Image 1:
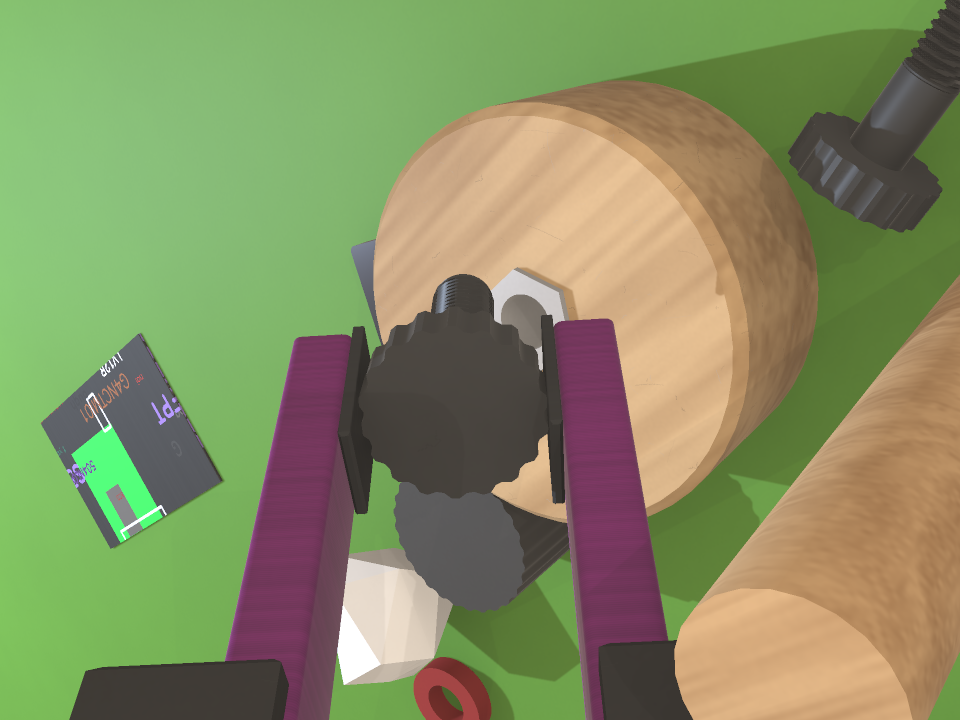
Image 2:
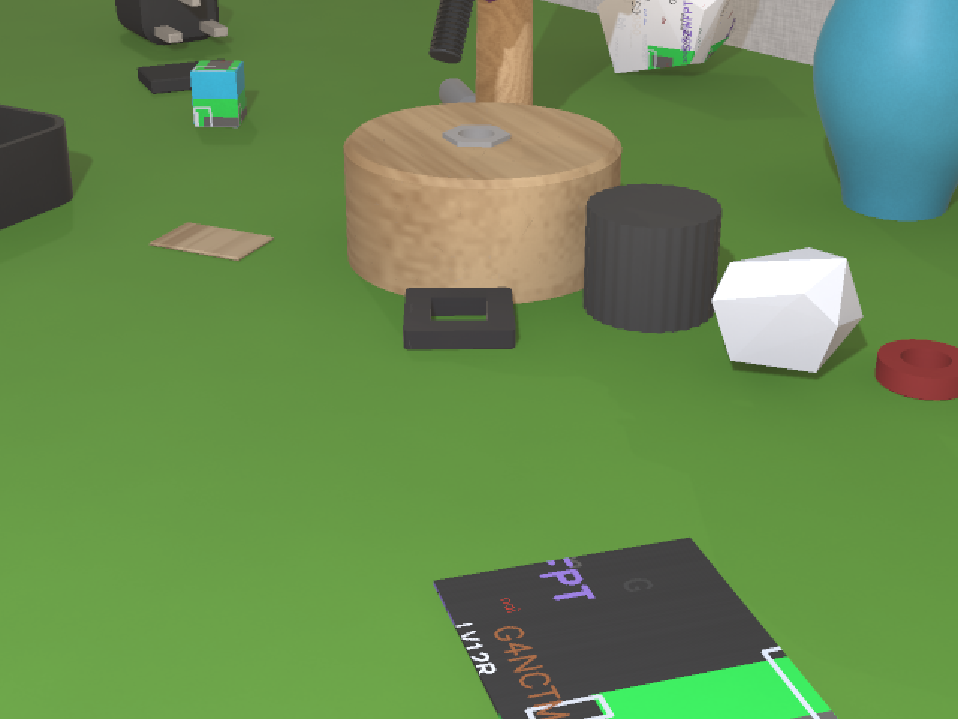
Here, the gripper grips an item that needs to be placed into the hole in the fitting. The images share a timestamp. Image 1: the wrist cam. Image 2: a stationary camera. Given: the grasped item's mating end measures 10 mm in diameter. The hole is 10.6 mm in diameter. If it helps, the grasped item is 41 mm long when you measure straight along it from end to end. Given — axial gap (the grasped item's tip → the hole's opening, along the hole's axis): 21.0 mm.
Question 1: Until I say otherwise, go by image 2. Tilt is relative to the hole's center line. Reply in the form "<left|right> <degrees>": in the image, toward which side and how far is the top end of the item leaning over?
right 12
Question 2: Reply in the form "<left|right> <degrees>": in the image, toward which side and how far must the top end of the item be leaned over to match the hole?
left 12
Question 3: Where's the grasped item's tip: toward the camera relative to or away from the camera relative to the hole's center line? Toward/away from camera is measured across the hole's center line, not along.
Away
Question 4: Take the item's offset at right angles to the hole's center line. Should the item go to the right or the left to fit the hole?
It should go to the right.
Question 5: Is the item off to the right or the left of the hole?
It's off to the left.
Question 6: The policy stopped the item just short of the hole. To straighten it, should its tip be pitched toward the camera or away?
Its tip should be pitched away from the camera.
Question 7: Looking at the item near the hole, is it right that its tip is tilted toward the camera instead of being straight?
Yes
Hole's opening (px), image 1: (524, 322)
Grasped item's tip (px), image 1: (463, 301)
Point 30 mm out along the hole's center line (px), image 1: (422, 376)
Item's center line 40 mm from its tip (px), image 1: (454, 411)
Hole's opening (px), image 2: (476, 133)
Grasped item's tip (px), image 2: (444, 57)
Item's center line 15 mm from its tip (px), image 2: (455, 8)
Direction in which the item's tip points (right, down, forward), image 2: [-0.20, 0.97, -0.13]
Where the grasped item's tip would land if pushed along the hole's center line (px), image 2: (444, 128)
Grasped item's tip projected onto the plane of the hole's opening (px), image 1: (533, 269)
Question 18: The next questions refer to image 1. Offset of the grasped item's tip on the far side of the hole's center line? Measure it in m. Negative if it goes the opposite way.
-0.0071
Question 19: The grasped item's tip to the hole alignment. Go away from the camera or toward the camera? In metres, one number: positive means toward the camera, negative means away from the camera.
-0.0071
